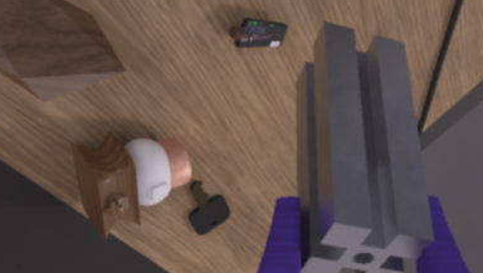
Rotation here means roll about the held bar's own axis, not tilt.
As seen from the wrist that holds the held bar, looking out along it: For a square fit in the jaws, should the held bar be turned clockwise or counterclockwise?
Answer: Counterclockwise
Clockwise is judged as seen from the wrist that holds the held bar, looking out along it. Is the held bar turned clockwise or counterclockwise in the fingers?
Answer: Clockwise
